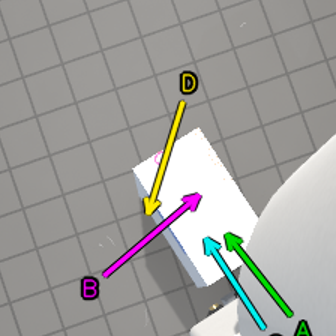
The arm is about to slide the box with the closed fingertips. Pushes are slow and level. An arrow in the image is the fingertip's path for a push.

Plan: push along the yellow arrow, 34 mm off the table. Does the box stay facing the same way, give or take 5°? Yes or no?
No
